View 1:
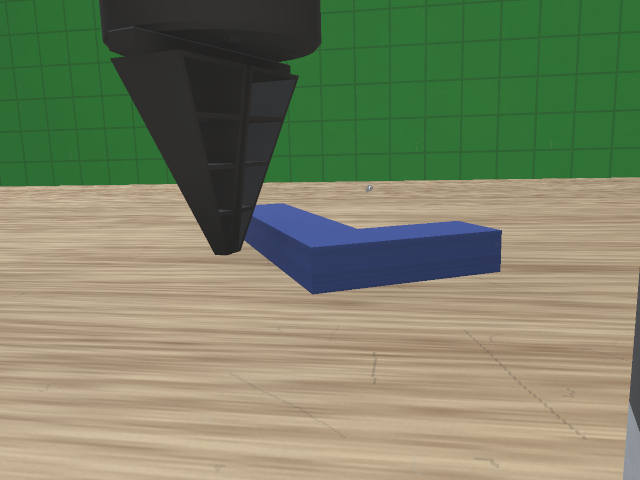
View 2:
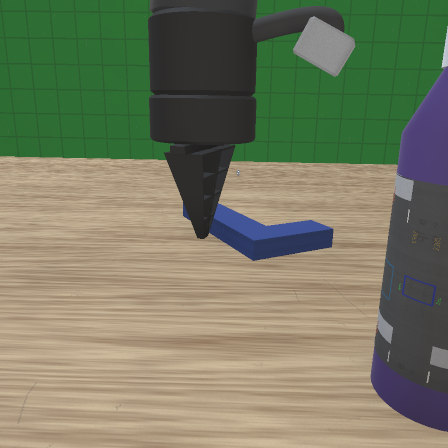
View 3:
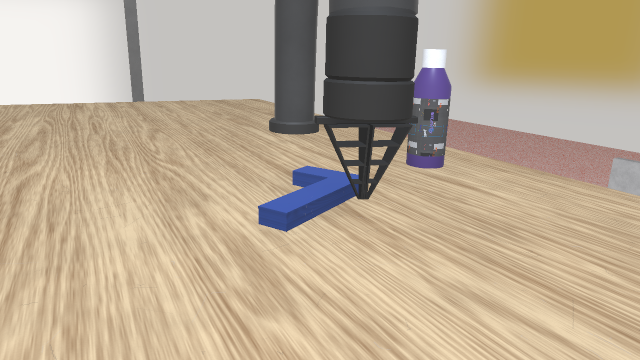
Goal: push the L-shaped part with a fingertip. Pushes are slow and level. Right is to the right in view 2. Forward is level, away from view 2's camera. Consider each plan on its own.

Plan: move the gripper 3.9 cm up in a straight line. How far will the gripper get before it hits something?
All the way

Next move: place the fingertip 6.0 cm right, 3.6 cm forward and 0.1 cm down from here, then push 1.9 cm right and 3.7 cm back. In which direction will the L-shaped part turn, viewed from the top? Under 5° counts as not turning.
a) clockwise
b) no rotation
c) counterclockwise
a

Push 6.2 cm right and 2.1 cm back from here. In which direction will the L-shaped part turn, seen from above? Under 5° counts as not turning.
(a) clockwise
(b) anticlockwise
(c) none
b

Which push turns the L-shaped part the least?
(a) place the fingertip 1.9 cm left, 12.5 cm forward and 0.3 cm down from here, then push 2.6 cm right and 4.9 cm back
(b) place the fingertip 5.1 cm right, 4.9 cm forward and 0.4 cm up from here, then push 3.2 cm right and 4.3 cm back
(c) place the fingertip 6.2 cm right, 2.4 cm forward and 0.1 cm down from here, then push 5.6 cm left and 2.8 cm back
(a)

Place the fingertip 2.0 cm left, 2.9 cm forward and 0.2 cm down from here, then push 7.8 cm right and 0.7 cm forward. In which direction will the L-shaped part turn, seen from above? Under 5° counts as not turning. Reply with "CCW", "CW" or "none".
CW

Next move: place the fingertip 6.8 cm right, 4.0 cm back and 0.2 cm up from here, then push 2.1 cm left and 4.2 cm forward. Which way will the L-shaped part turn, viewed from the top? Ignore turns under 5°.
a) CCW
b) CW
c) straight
c

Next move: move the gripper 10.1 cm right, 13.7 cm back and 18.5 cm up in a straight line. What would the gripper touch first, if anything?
Nothing

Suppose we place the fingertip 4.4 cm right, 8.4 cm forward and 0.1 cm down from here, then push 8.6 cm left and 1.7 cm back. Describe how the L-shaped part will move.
It slides, and turns counterclockwise by about 35° (seen from above).

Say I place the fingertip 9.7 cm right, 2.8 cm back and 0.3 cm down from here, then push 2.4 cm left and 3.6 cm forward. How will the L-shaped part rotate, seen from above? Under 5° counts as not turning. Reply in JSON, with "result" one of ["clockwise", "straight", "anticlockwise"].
{"result": "anticlockwise"}

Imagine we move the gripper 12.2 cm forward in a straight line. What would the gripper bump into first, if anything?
The L-shaped part

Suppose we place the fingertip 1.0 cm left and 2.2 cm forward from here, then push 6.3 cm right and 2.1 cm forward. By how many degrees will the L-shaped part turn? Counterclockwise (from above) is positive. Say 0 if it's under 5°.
-36

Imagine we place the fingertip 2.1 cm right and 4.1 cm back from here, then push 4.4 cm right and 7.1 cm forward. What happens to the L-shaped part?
It slides, and turns counterclockwise by about 40° (seen from above).

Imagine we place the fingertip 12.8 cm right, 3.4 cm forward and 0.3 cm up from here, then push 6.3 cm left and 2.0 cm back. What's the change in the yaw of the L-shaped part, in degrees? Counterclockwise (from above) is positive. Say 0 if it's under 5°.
-12

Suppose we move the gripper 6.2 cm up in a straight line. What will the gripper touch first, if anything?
Nothing
